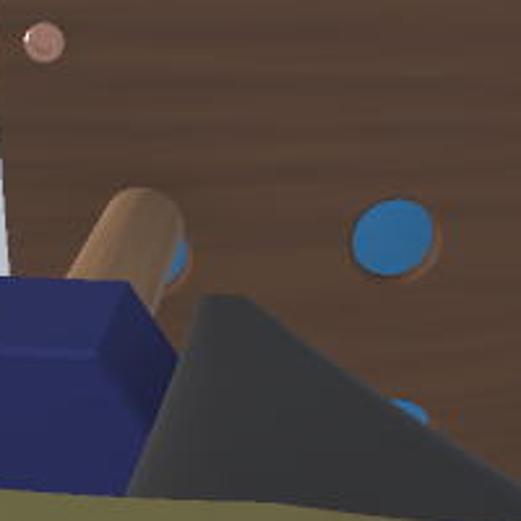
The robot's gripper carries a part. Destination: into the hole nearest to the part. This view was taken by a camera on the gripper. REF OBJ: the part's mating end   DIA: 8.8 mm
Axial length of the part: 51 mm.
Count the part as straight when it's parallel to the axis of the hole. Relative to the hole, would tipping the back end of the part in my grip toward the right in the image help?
Yes

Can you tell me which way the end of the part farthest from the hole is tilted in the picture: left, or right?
Left

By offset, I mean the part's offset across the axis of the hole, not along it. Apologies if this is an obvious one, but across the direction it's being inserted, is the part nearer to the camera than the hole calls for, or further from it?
nearer
